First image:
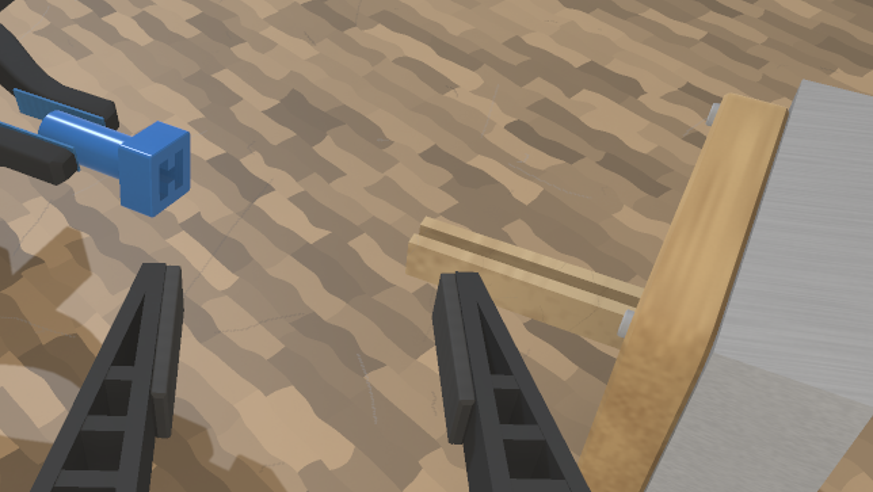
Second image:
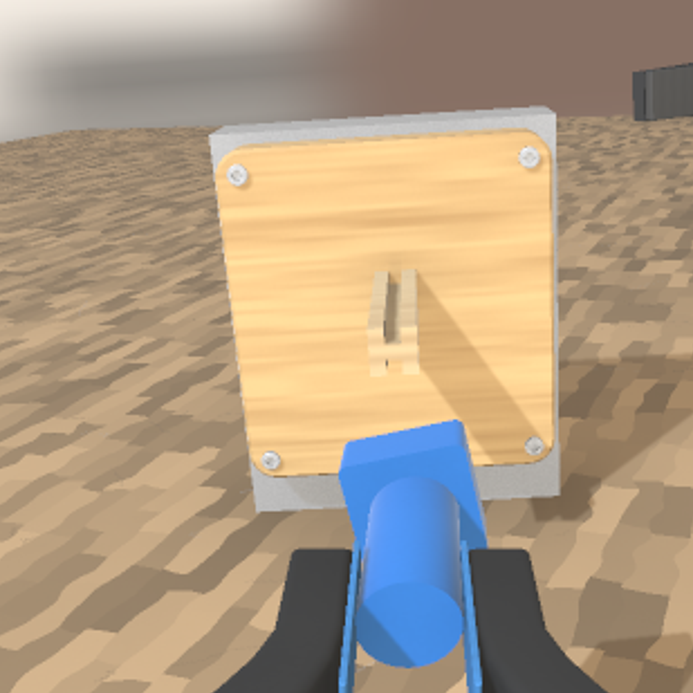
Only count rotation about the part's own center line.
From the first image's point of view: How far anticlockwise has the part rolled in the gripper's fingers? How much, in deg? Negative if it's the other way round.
-13
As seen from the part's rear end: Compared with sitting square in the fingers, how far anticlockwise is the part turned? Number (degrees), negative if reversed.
13
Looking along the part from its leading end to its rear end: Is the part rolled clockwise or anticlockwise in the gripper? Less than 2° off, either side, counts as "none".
Clockwise
